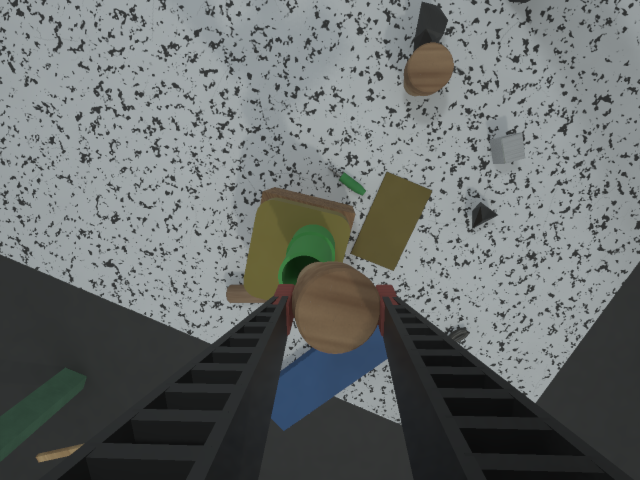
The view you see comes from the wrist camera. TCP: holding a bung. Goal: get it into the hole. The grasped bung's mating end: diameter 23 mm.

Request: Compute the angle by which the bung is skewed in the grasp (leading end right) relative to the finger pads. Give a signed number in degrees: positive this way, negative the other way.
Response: -13

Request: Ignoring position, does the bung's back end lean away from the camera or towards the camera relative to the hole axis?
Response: Towards

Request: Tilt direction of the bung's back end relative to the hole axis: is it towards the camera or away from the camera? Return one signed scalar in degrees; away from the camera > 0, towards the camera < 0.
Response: -9

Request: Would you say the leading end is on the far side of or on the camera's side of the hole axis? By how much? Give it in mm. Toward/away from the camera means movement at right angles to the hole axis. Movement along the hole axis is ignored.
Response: Camera's side, 2 mm

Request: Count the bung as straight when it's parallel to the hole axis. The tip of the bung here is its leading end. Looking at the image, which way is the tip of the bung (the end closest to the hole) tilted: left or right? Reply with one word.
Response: left

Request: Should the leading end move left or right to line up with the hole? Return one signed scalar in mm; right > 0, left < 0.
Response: -8

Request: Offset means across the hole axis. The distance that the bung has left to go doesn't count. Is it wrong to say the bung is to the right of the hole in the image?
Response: No
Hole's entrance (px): (304, 277)
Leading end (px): (318, 283)
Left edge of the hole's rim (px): (282, 273)
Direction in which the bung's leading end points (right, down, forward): [-0.19, -0.11, 0.98]
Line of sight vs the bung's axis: 18°
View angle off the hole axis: 21°
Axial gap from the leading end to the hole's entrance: 10 mm
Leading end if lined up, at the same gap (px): (302, 284)
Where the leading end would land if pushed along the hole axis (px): (319, 276)
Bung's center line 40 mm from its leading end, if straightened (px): (313, 323)
